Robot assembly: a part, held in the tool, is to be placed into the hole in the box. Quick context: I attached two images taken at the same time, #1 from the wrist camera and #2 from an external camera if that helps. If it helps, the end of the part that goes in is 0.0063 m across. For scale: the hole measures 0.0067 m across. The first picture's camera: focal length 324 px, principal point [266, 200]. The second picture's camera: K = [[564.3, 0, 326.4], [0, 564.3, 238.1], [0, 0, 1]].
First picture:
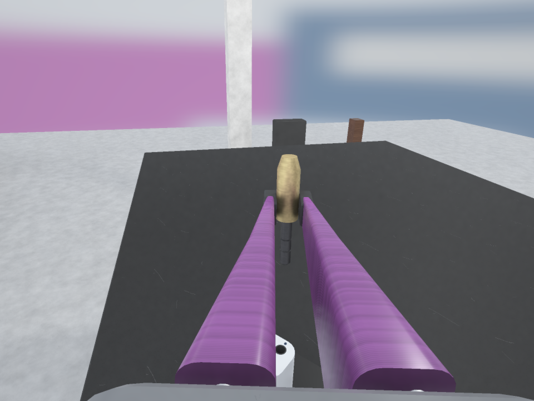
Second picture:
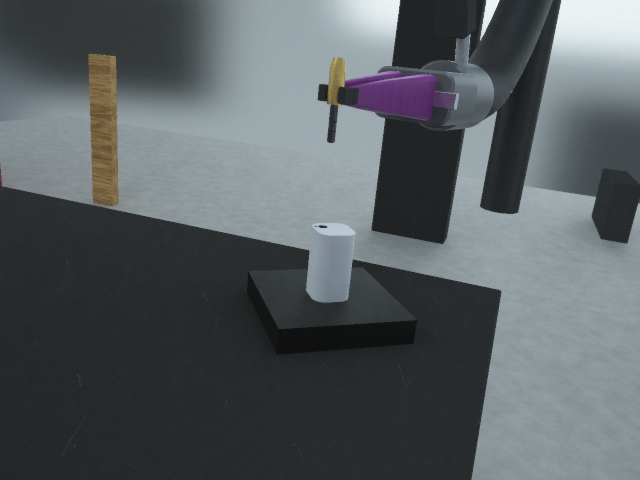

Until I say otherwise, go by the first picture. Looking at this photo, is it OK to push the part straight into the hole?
Yes. It's lined up and straight, so slide it straight in.
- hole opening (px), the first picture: [280, 349]
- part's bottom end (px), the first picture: [284, 262]
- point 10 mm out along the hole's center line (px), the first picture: [281, 338]
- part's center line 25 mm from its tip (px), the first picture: [286, 225]
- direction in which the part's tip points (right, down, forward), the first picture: [-0.01, 0.92, 0.40]
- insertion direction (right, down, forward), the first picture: [-0.02, 0.92, 0.40]
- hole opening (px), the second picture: [322, 226]
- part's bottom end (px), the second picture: [330, 142]
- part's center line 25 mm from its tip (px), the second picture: [333, 111]
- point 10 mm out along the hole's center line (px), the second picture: [323, 215]
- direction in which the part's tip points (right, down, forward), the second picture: [-0.10, 0.95, 0.31]
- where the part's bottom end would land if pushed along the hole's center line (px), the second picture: [322, 226]
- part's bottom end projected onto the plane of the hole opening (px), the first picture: [280, 349]
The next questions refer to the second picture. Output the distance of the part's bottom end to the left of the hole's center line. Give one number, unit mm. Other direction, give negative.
0
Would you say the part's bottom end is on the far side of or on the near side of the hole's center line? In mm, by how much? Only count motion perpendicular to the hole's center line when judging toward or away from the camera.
0 mm
